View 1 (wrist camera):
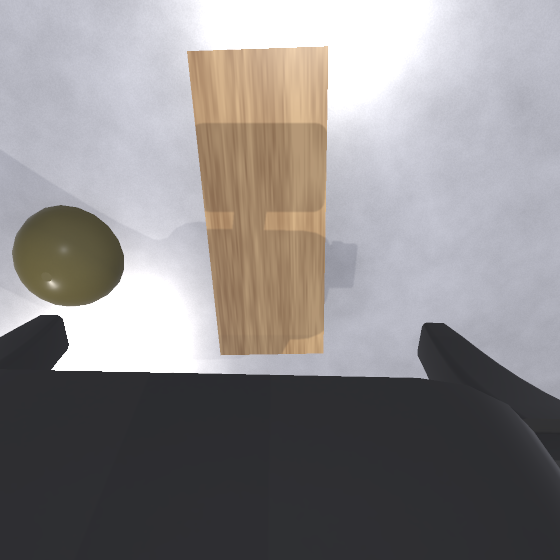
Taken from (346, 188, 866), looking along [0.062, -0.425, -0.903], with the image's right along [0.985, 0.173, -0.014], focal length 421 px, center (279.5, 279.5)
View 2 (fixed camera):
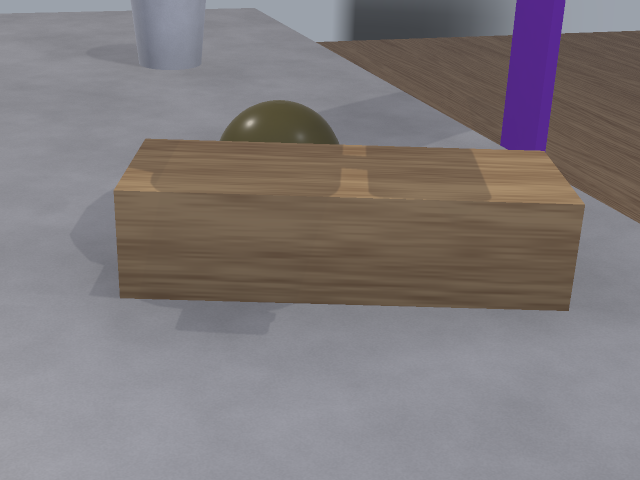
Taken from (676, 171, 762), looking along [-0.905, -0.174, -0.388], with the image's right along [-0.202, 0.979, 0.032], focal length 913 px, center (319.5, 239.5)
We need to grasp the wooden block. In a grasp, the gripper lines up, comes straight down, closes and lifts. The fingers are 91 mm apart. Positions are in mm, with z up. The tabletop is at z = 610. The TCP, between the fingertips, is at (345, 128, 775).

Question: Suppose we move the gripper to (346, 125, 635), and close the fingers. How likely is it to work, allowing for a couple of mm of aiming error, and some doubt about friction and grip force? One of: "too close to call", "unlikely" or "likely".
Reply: likely
